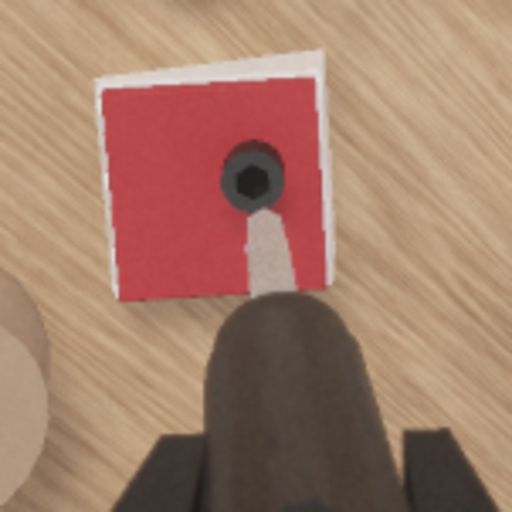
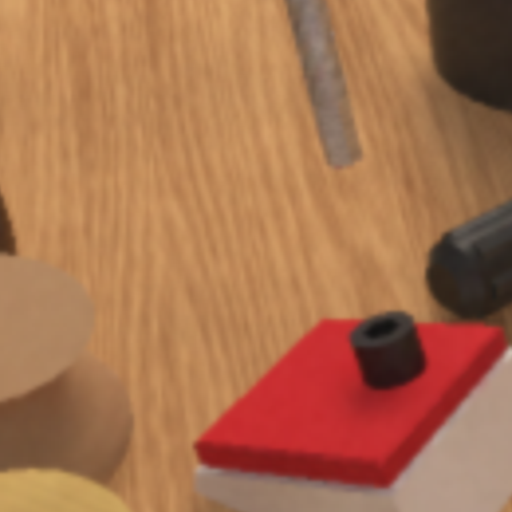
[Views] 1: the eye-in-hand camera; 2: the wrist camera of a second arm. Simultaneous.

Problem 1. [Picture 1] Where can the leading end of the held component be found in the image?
[264, 226]

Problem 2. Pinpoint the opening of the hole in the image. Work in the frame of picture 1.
[252, 182]

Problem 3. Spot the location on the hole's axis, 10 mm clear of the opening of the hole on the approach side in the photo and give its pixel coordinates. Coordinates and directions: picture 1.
[250, 200]

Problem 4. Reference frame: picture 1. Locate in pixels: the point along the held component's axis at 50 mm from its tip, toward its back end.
[282, 354]

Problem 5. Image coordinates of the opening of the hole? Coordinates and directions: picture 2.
[381, 328]

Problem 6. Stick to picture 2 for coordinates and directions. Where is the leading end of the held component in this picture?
[345, 162]

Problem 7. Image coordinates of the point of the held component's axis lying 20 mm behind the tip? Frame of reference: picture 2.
[312, 30]

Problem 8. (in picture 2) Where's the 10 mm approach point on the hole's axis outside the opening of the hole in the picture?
[362, 272]

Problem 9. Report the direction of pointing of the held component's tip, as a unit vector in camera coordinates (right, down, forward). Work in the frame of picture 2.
[0.19, 0.87, 0.46]

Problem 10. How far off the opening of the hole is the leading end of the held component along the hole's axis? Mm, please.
27.6 mm

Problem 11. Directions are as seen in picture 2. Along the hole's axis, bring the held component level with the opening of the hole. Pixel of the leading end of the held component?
[399, 324]

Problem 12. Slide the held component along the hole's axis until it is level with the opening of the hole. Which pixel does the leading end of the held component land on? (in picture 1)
[267, 173]

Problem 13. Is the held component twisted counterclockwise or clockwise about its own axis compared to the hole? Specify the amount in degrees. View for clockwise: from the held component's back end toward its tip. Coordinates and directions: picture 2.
clockwise, 2°

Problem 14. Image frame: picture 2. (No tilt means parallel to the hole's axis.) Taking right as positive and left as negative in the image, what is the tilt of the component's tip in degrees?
-4°

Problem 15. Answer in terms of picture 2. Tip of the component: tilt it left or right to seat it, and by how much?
Right by 4°

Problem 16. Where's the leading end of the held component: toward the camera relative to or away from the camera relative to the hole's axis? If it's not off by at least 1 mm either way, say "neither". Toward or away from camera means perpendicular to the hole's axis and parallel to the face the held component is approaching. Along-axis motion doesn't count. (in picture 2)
neither

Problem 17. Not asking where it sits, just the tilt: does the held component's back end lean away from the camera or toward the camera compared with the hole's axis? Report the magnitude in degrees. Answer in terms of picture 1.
toward, 3°

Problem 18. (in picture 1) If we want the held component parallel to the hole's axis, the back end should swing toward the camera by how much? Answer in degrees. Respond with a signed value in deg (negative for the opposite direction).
-3
